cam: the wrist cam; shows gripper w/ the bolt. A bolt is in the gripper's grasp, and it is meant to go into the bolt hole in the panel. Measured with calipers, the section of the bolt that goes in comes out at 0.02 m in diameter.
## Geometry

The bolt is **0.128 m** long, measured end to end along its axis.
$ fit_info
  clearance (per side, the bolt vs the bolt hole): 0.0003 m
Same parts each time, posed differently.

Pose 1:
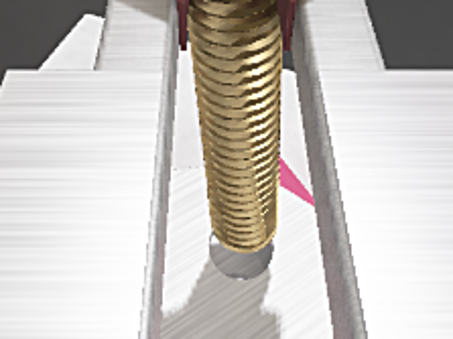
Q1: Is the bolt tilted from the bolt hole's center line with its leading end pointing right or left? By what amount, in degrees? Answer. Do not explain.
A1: right, 3°
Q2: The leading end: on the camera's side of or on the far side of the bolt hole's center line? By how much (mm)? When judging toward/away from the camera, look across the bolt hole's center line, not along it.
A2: camera's side, 2.6 mm
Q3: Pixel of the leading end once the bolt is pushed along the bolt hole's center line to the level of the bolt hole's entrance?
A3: (242, 253)

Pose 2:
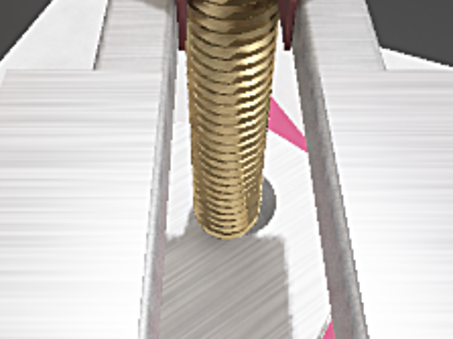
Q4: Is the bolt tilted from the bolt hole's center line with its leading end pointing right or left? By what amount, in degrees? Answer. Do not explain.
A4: 0°
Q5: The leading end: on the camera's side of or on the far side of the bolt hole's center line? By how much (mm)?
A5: camera's side, 2.9 mm
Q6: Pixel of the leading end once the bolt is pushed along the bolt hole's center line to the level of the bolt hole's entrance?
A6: (226, 208)

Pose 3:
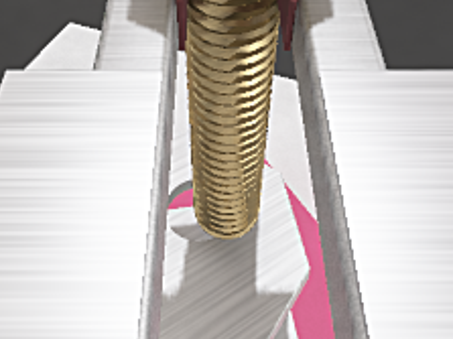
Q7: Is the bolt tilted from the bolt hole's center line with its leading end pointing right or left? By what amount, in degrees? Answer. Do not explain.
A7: 0°
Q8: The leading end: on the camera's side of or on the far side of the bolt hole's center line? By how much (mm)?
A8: camera's side, 0.8 mm
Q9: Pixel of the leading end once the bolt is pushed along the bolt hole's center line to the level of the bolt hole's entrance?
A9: (226, 209)

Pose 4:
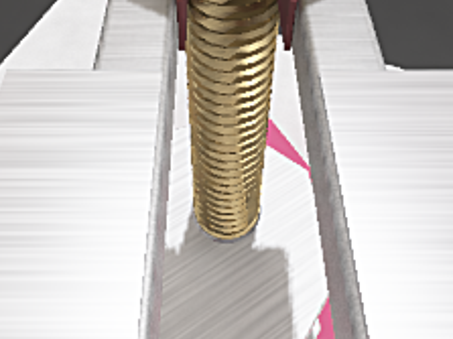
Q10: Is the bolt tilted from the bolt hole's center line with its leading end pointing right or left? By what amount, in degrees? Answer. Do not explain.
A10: 0°
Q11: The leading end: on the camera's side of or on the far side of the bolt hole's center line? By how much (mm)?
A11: 0.0 mm
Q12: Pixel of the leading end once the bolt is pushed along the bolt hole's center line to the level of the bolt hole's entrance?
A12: (226, 207)

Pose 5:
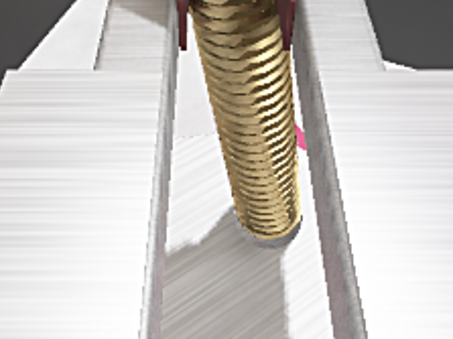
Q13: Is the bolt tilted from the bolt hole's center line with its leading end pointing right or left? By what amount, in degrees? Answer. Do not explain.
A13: right, 8°
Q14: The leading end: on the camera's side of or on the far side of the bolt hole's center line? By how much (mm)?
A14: 0.0 mm
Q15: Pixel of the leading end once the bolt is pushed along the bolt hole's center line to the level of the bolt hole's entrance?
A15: (267, 213)

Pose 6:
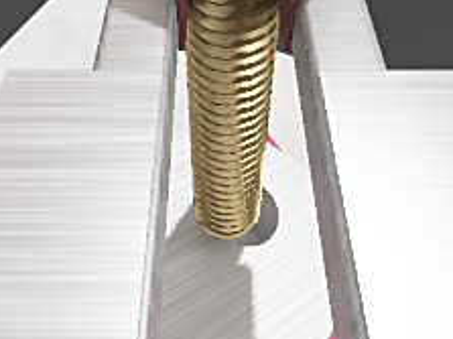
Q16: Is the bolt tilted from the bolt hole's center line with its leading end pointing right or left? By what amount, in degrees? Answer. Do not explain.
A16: right, 5°
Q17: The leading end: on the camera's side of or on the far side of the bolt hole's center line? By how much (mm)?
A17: camera's side, 1.5 mm
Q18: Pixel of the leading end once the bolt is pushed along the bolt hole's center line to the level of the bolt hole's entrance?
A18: (225, 211)

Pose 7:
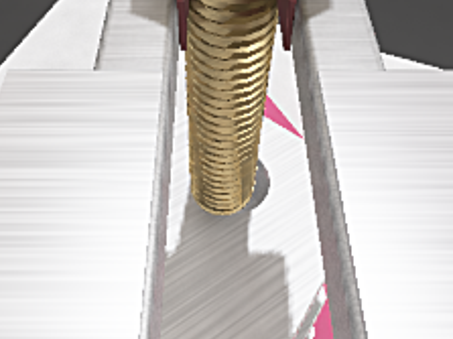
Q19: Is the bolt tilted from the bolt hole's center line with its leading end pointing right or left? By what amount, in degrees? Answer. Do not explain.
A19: left, 1°
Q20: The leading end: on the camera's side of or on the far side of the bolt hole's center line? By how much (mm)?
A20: camera's side, 2.0 mm
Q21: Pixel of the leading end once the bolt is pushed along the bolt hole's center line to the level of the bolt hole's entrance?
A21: (221, 185)

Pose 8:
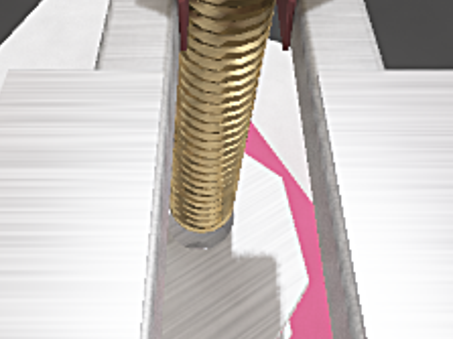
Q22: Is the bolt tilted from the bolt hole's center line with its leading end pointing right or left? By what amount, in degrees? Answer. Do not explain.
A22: left, 3°
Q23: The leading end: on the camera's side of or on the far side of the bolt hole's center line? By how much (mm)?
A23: far side, 2.1 mm
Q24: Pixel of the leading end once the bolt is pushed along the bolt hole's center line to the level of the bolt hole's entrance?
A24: (200, 207)
